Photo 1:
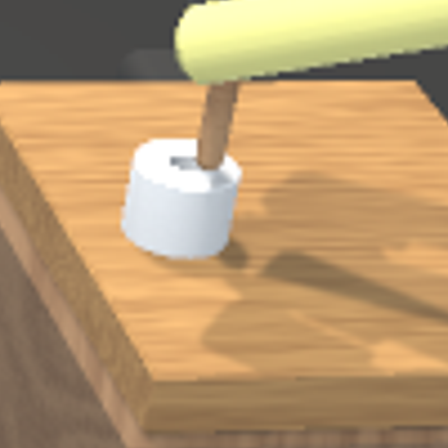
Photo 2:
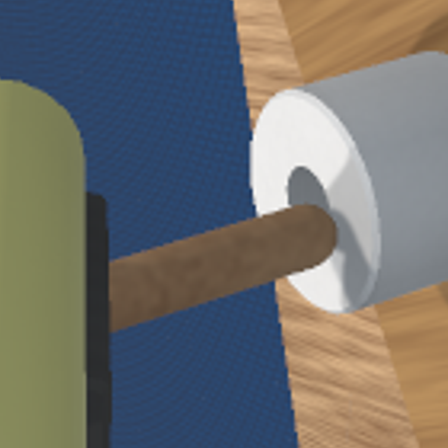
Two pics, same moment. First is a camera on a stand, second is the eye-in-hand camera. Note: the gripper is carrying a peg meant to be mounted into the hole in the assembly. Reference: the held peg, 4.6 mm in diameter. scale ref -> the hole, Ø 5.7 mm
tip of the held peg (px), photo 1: [207, 169]
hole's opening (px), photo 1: [187, 163]
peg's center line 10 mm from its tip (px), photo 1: [218, 112]
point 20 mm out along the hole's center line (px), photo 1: [210, 49]
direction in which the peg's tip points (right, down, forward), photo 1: [-0.07, 0.86, 0.50]
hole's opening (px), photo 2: [308, 204]
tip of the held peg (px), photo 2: [331, 228]
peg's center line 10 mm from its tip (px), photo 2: [210, 265]
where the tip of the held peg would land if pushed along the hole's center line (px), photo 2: [333, 227]
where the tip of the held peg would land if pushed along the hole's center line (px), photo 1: [207, 169]
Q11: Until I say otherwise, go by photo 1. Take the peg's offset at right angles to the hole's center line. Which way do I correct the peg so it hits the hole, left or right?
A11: left
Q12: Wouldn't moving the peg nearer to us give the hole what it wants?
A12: No
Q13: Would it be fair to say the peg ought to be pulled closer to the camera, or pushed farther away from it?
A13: pushed
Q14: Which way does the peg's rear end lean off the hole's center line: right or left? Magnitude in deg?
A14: 0 degrees
